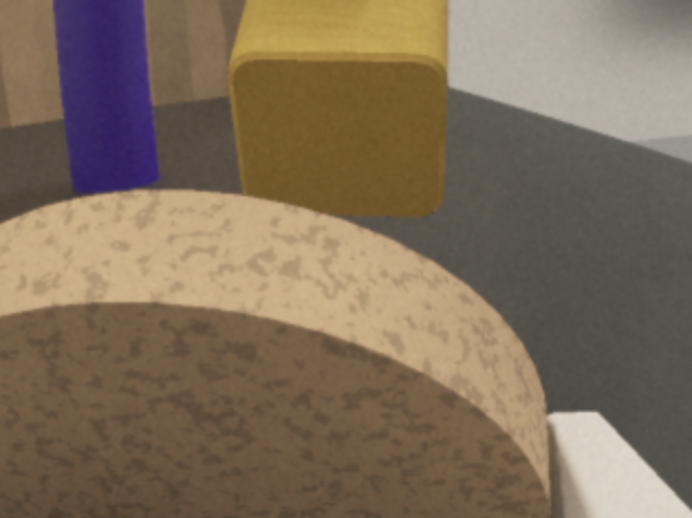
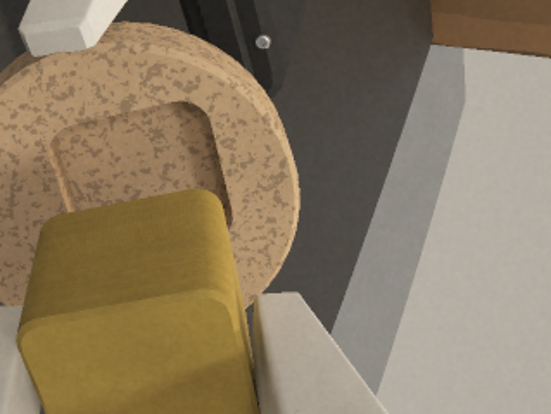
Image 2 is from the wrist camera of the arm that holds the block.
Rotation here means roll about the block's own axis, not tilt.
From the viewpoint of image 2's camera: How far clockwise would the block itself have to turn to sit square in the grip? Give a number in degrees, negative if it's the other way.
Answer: 10

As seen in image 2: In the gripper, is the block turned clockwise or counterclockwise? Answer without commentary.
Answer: counterclockwise

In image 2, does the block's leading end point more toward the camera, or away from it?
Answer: away

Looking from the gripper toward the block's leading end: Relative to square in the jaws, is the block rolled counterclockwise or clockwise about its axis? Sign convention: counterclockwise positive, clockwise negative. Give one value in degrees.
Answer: 10

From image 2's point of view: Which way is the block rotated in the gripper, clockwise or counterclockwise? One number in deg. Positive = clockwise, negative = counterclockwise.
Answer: -10
